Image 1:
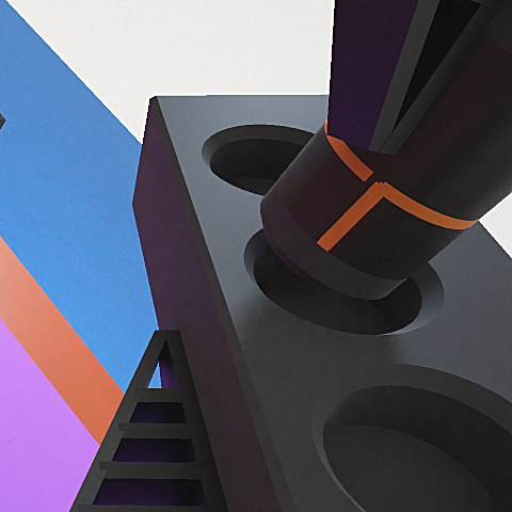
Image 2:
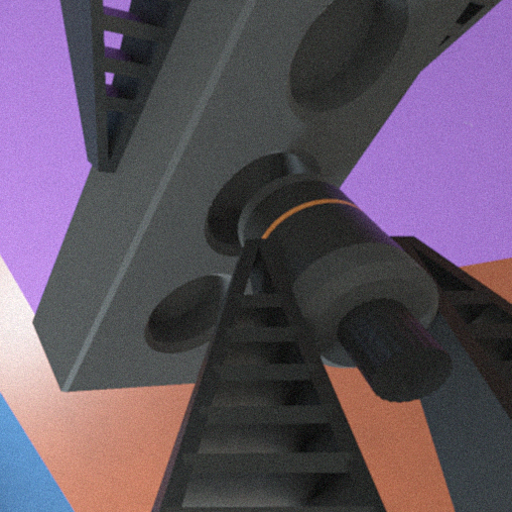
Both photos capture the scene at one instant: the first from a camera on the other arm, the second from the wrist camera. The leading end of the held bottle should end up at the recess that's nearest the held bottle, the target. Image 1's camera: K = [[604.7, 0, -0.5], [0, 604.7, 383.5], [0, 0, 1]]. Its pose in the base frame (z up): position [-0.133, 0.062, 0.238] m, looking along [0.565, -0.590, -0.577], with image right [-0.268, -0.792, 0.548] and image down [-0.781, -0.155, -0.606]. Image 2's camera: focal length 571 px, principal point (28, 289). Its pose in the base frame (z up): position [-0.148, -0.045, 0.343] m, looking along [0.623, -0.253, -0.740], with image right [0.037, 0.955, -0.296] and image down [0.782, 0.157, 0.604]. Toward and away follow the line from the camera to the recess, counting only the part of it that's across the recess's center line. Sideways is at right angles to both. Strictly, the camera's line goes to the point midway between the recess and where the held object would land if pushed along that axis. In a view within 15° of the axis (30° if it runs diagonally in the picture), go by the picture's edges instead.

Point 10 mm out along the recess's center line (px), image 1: (369, 212)
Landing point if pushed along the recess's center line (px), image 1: (308, 269)
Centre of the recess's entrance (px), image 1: (340, 270)
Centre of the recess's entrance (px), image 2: (262, 206)
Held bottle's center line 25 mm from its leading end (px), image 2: (335, 278)
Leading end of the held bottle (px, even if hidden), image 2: (287, 216)

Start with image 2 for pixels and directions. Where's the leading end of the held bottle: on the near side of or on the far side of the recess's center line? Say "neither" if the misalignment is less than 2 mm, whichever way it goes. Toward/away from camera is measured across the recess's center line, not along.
Far side

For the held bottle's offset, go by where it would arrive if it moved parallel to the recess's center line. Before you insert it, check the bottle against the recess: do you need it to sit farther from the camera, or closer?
Closer
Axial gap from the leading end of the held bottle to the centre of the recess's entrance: 3.3 mm
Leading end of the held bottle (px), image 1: (316, 251)

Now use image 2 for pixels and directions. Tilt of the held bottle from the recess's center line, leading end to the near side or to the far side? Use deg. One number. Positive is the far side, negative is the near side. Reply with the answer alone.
20

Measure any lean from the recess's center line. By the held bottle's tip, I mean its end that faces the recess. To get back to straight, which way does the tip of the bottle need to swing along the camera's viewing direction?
Toward the camera
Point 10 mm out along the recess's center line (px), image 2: (290, 233)
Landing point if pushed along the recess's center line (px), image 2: (278, 208)
